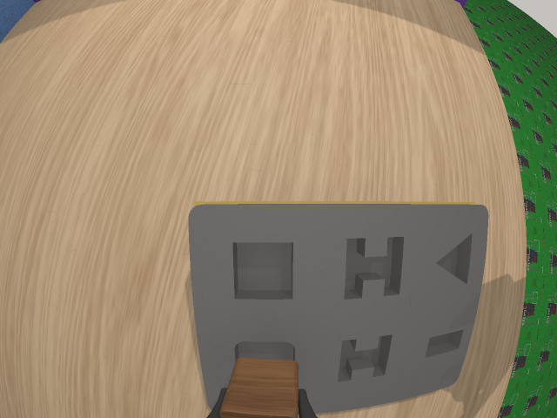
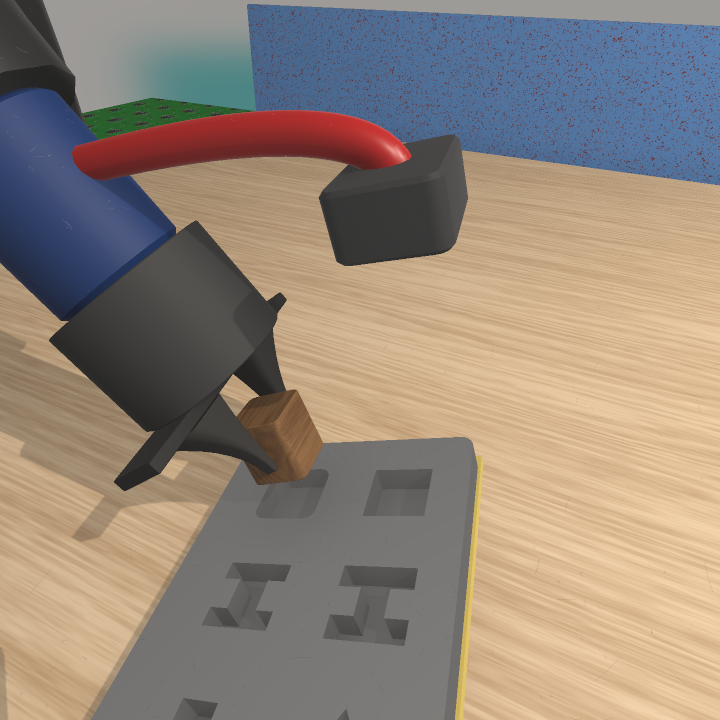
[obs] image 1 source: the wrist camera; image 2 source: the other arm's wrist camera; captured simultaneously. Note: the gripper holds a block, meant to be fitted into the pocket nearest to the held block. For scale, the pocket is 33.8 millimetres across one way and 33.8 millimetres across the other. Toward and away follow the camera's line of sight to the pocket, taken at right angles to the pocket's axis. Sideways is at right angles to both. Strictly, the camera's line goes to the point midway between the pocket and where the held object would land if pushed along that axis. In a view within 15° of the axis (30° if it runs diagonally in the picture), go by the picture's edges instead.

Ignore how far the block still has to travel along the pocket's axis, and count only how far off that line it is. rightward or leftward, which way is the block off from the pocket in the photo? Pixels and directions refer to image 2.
rightward
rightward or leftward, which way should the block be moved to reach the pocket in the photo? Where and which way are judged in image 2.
leftward
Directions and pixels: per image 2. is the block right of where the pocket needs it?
yes
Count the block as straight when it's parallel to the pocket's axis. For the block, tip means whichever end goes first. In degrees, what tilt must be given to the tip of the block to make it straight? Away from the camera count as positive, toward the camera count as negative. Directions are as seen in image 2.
+8.2°
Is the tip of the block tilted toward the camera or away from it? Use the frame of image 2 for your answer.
toward
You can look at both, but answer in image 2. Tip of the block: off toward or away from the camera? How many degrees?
Toward, 8.2°
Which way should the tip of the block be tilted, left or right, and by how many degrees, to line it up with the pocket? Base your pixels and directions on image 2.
Left, 2.8 degrees
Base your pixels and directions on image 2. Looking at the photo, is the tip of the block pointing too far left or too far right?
It's pointing too far right.
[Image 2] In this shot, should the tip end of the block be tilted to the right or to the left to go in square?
It should be tilted to the left.
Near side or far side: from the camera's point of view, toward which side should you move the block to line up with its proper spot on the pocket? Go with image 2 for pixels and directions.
Far side
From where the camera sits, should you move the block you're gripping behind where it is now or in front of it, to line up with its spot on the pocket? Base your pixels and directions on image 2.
Behind
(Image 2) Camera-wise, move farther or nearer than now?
Farther
